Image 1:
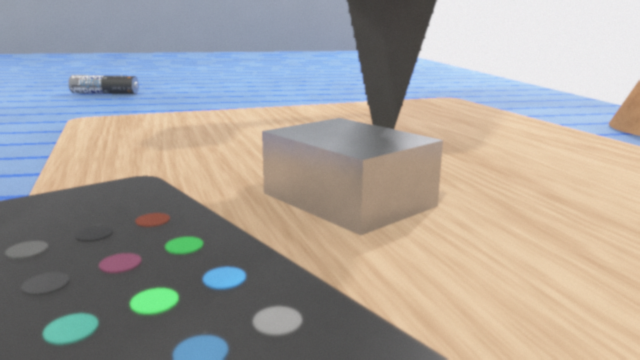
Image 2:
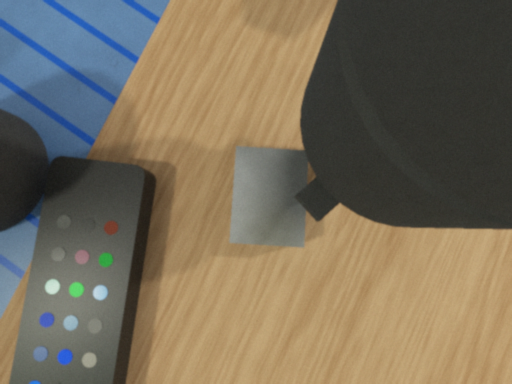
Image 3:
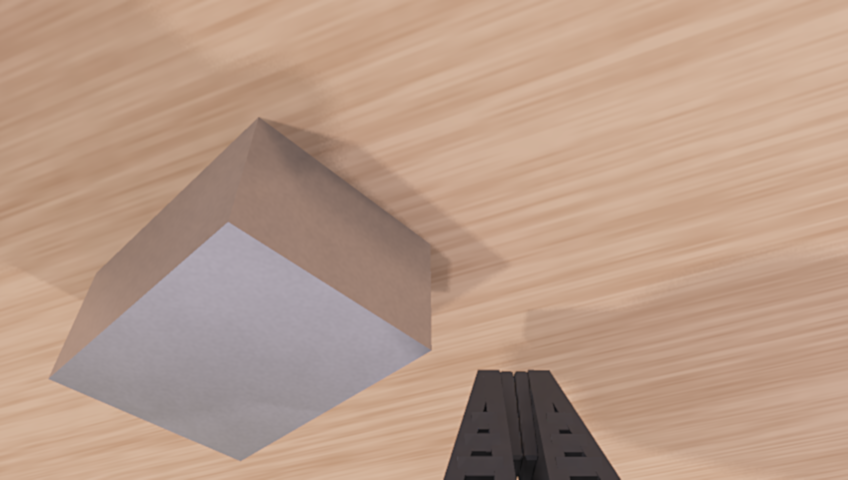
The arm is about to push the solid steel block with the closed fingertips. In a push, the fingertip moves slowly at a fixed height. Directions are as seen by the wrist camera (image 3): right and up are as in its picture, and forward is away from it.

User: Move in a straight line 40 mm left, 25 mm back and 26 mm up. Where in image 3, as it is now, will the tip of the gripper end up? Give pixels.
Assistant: (247, 236)

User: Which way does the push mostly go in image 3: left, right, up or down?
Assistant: left

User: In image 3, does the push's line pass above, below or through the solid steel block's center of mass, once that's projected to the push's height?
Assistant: Above it

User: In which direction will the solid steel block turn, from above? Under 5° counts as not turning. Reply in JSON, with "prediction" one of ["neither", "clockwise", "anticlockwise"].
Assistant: {"prediction": "anticlockwise"}

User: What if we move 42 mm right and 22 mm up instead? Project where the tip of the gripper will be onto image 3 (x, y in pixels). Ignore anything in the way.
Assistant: (750, 256)

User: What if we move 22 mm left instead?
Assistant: (386, 383)
